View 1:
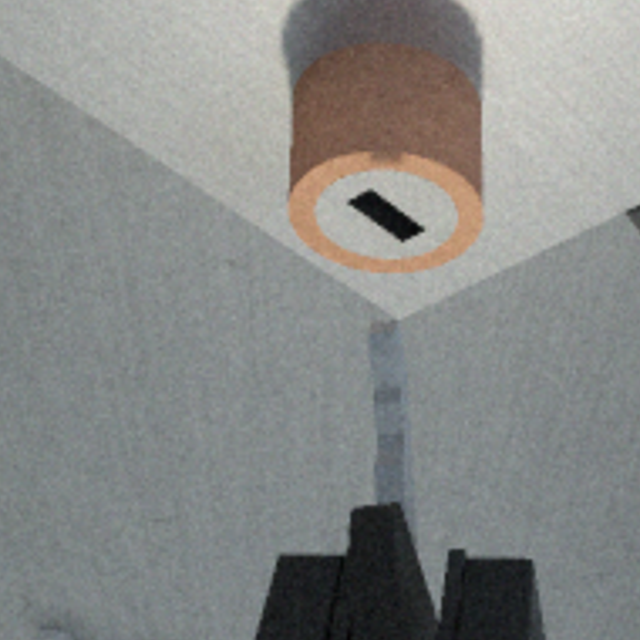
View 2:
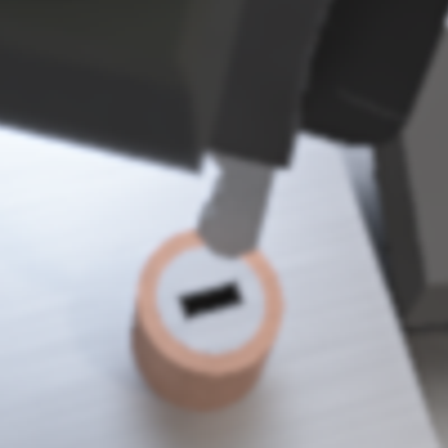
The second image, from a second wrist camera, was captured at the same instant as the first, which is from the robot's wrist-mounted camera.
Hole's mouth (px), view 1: [386, 215]
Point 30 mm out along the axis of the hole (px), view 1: [384, 505]
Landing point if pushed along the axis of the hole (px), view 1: [387, 215]

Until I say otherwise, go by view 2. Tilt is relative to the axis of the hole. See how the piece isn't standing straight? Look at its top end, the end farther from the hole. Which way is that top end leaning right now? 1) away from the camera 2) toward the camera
1

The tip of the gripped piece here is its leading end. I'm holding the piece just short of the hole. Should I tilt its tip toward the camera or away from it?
Away from the camera.

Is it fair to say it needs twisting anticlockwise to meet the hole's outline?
Yes

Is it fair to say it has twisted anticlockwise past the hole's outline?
No
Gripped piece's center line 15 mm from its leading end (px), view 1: [394, 473]
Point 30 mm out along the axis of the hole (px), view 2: [250, 156]
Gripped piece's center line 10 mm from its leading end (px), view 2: [235, 193]
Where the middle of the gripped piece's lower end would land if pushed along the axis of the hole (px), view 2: [210, 299]
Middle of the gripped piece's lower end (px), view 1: [386, 328]
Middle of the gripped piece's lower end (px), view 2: [224, 248]
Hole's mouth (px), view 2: [211, 300]

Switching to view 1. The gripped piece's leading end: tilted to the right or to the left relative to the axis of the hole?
Left

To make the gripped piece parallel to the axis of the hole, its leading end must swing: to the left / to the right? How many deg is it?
3° right

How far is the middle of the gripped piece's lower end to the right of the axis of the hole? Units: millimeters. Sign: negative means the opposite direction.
0
